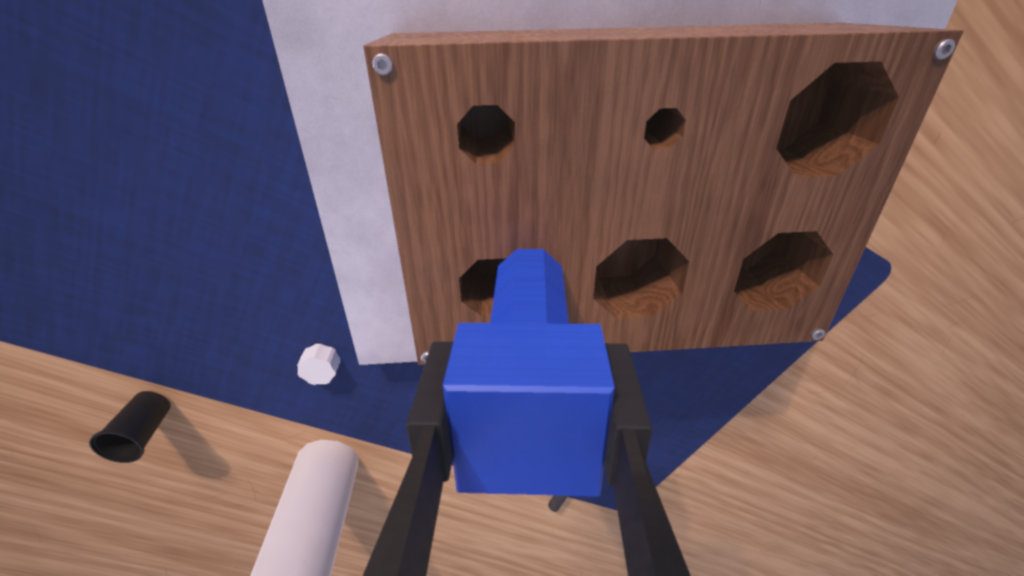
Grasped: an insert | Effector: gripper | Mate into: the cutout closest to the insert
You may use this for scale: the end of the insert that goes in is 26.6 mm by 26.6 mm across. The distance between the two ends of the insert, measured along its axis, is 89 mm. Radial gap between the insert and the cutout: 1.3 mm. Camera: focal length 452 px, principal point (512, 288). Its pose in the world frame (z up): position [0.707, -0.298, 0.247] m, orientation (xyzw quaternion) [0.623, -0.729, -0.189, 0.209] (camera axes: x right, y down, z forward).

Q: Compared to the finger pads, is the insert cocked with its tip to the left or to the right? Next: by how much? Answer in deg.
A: 0°

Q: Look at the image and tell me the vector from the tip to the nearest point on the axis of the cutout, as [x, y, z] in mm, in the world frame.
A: [-3.9, 16.2, 0.0]

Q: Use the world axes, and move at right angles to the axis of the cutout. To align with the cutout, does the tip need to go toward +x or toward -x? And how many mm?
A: 4 mm -x

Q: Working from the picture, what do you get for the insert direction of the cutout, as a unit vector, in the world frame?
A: [0.00, 0.00, -1.00]

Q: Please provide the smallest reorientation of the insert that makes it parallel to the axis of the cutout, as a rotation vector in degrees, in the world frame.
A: [6, -3, 0]

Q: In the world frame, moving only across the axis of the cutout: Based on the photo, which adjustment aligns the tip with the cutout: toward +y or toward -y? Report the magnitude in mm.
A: 16 mm +y

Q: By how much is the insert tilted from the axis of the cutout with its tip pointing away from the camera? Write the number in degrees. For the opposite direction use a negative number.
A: +3

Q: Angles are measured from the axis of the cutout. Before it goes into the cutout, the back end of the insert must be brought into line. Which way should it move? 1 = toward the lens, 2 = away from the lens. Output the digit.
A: 2

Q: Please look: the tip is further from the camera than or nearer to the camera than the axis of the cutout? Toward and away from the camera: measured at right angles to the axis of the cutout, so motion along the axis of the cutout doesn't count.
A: Nearer

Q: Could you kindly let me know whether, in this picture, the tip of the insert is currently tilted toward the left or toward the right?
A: The tip is tilted toward the right.

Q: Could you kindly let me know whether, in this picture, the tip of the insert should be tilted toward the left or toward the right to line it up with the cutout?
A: The tip should be tilted toward the left.
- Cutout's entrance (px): (493, 288)
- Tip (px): (529, 277)
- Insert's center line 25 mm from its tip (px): (529, 309)
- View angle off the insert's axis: 29°
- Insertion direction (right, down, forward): [-0.07, -0.54, 0.84]
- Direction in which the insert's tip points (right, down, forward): [0.04, -0.51, 0.86]
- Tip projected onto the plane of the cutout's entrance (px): (529, 275)
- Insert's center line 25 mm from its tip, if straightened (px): (536, 311)
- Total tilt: 7°
